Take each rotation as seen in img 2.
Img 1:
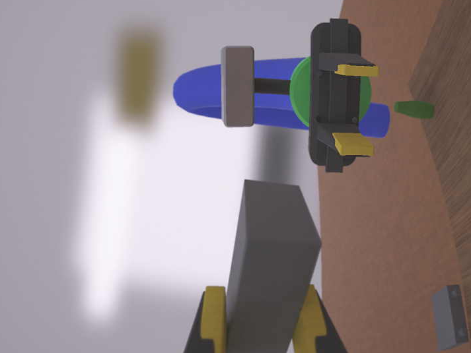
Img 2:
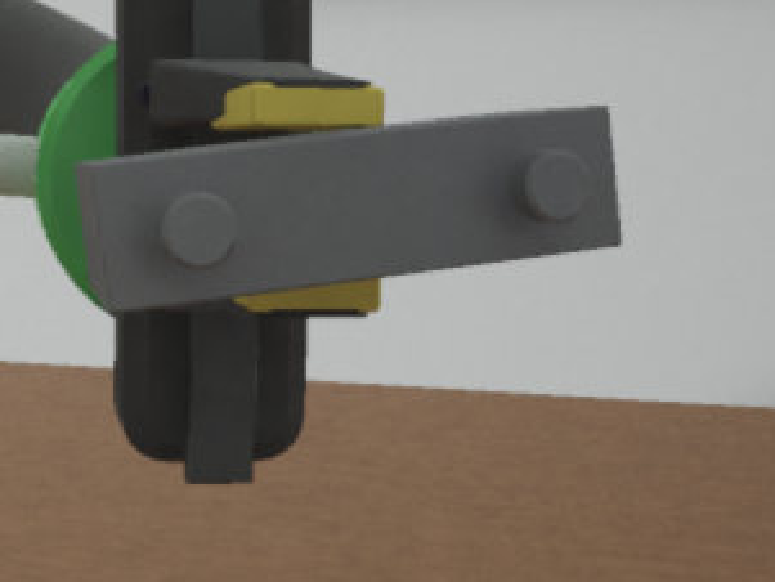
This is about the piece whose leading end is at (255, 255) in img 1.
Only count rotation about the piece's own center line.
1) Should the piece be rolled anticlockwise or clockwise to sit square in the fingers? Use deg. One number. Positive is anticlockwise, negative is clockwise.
-8
